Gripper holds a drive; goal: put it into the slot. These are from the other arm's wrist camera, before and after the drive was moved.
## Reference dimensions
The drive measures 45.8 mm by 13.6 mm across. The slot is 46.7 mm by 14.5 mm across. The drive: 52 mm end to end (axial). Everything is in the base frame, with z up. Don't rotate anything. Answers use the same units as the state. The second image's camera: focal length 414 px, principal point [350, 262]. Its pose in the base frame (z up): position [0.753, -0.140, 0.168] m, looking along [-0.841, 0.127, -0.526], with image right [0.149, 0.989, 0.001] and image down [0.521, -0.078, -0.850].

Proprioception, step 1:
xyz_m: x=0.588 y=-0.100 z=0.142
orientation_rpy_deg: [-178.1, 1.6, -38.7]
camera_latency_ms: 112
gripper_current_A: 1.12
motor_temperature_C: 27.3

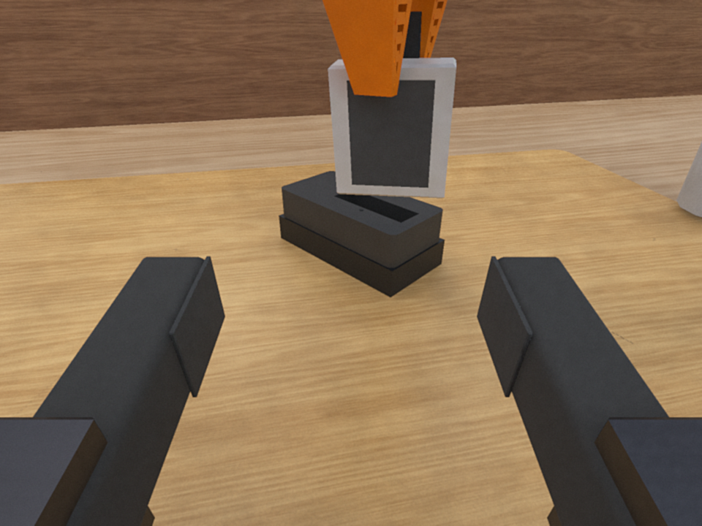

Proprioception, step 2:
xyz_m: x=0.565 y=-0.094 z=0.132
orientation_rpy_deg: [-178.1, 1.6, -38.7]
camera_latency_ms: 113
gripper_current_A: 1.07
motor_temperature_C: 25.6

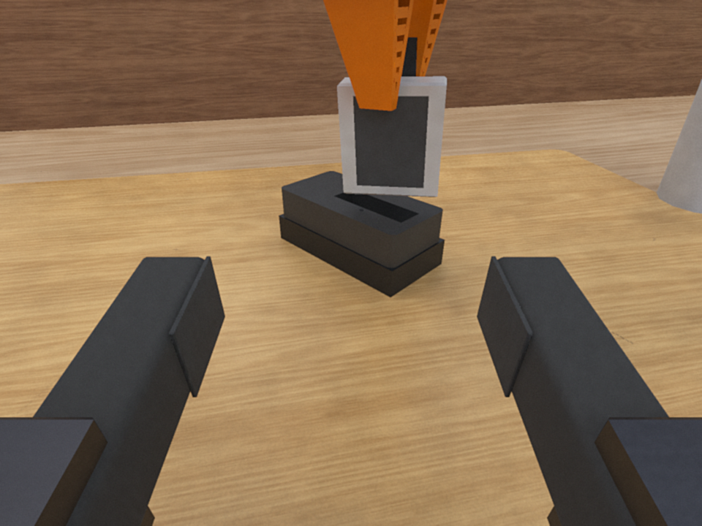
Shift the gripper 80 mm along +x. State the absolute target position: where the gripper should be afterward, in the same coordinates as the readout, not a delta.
x=0.645 y=-0.094 z=0.132
